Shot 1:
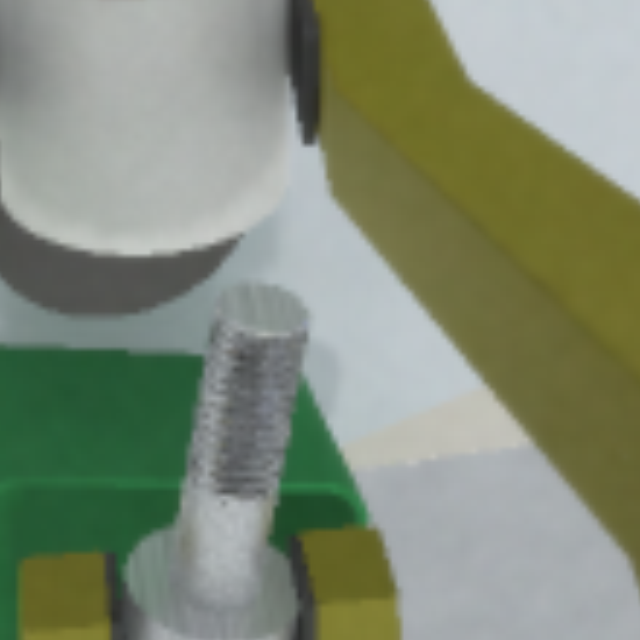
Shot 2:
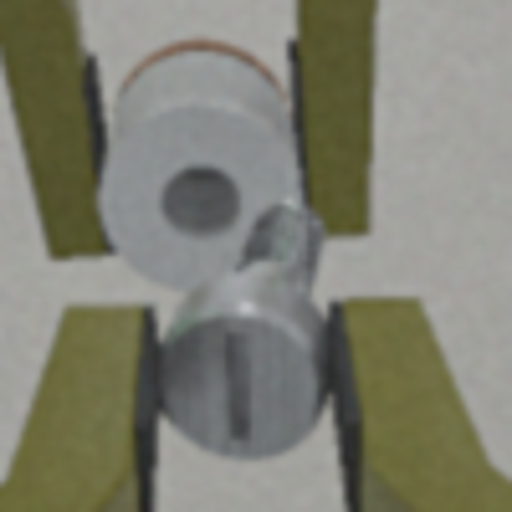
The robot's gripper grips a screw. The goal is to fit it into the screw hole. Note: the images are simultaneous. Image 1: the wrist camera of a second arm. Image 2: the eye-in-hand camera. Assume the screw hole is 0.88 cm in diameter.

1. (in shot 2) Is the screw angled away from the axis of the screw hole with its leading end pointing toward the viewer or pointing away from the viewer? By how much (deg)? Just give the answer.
away, 1°
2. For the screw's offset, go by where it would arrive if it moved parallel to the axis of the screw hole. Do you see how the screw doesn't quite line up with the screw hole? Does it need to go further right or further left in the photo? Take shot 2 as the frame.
It needs to go further left.
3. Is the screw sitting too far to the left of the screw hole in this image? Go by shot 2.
No
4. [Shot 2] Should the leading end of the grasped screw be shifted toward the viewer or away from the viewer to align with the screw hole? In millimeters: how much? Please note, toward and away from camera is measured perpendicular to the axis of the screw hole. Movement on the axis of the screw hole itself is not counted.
away, 0.7 mm
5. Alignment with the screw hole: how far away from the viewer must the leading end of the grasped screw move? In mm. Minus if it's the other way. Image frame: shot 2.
0.7
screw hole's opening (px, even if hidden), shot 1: [143, 177]
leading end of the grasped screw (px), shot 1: [263, 306]
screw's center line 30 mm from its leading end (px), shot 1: [209, 604]
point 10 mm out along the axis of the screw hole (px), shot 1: [147, 287]
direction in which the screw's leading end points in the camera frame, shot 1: [0.14, -0.92, -0.38]
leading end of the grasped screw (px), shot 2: [288, 236]
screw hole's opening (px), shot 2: [201, 203]
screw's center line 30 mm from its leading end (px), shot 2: [246, 364]
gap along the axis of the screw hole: 12.1 mm
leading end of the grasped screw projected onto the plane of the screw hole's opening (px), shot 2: [283, 193]
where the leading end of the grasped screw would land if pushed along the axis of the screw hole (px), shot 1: [262, 174]
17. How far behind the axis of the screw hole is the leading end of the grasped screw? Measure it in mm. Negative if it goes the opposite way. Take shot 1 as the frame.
0.1
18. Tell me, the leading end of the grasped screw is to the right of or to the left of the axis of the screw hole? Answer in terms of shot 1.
right
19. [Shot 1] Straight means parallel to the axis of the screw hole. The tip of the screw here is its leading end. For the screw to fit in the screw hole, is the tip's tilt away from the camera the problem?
Yes
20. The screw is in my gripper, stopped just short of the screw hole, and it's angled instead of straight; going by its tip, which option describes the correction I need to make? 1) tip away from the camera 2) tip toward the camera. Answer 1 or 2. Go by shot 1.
2
